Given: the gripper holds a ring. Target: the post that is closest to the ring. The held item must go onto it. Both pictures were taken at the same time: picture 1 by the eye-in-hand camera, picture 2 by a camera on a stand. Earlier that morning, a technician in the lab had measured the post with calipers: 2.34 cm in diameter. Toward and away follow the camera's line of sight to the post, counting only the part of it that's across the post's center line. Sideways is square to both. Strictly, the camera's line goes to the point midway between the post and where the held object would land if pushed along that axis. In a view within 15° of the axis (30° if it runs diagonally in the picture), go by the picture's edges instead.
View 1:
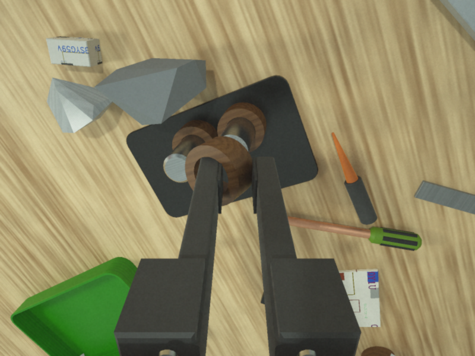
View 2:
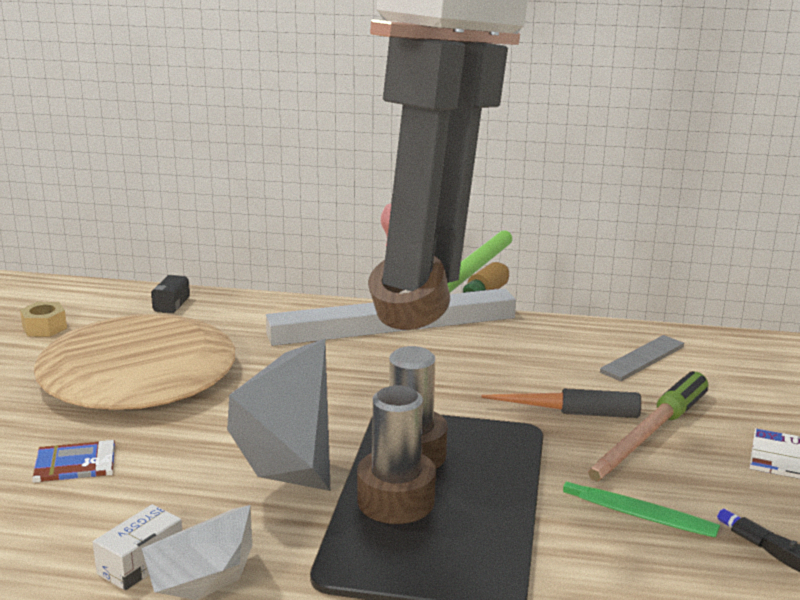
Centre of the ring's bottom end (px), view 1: (228, 165)
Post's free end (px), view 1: (230, 151)
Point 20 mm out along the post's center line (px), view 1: (224, 164)
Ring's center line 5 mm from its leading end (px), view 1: (223, 168)
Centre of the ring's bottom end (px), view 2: (413, 303)
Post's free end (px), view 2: (412, 354)
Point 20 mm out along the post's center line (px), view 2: (413, 318)
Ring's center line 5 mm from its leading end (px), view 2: (411, 296)
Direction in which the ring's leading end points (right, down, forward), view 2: [0.21, 0.73, 0.65]
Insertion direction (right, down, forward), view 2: [-0.01, 0.91, 0.41]
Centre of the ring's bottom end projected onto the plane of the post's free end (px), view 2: (412, 350)
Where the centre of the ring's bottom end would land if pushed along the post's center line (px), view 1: (235, 149)

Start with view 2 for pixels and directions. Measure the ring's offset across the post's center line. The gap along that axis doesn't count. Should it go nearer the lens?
Yes

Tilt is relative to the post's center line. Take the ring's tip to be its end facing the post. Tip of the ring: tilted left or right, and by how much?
Right by 12°

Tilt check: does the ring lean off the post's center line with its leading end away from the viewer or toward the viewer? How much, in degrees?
Away, 18 degrees

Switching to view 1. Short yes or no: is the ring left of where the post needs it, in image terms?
No

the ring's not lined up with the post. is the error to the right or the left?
to the right

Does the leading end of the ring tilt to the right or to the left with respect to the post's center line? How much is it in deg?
Right, 20 degrees

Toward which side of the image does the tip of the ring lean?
Right
